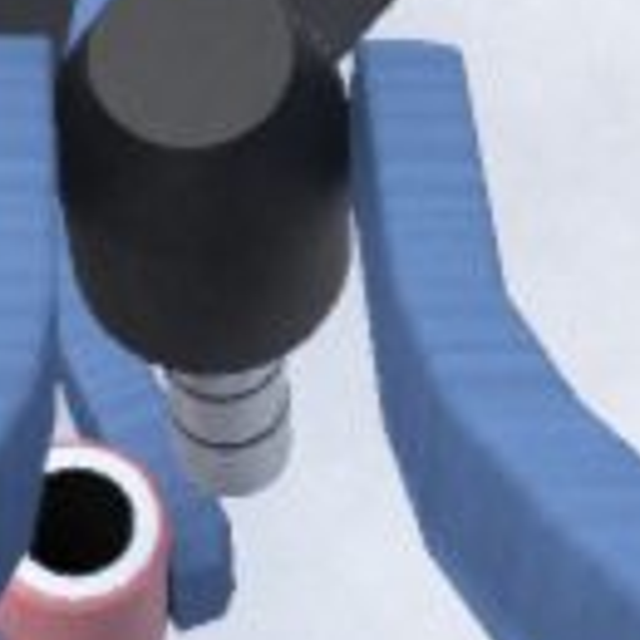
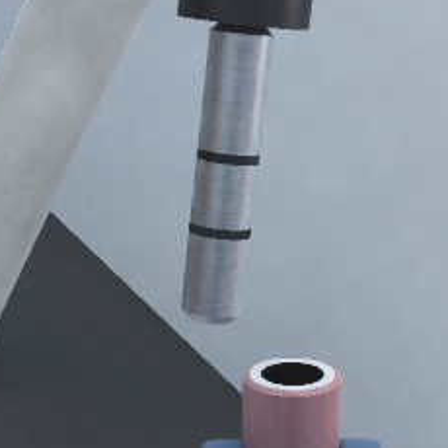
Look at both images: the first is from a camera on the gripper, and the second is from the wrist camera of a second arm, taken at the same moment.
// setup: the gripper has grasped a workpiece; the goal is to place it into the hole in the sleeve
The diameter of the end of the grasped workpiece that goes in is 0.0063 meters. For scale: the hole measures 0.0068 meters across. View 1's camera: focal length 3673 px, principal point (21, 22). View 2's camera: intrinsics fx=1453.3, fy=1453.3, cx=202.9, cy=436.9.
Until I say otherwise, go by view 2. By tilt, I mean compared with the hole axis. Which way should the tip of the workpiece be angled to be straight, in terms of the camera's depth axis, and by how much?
Away from the camera, 7°
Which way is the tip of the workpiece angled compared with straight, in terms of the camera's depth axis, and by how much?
Toward the camera, 7°
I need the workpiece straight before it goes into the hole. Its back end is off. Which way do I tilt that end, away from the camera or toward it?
Toward the camera.
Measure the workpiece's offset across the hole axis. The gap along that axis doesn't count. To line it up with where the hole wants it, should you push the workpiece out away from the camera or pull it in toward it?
Pull in
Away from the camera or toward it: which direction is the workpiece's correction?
Toward the camera.
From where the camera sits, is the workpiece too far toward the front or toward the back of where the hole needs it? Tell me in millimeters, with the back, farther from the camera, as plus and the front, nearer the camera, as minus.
+1 mm
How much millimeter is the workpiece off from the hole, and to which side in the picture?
9 mm to the left
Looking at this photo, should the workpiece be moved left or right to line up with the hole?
It should be moved right.
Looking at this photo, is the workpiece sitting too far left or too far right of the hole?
It's sitting too far left.
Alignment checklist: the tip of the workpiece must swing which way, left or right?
right
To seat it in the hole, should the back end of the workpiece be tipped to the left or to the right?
left
